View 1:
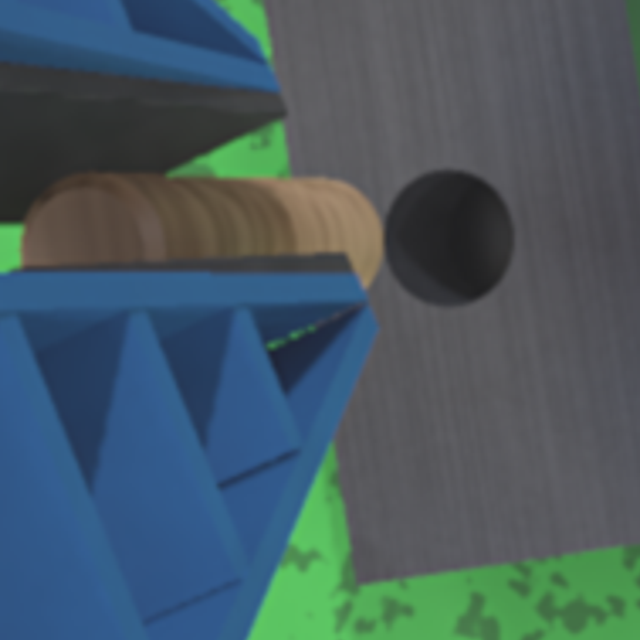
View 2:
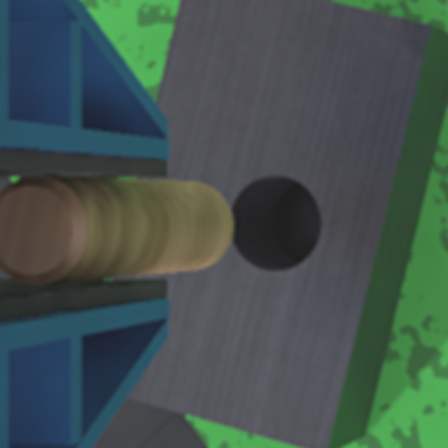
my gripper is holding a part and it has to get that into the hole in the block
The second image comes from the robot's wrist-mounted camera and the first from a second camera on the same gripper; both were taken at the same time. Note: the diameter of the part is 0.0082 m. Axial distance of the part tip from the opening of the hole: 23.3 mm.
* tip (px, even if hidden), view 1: (327, 242)
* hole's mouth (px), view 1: (448, 238)
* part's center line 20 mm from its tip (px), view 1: (192, 247)
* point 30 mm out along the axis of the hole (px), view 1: (286, 244)
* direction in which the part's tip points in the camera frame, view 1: [0.18, 0.00, 0.98]
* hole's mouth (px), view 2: (275, 223)
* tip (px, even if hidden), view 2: (194, 225)
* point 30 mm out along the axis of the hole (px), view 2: (166, 226)
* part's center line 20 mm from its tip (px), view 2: (103, 228)
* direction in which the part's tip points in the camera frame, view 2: [0.18, 0.00, 0.98]
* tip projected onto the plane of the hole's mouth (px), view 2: (275, 223)
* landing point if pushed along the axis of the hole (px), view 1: (448, 238)
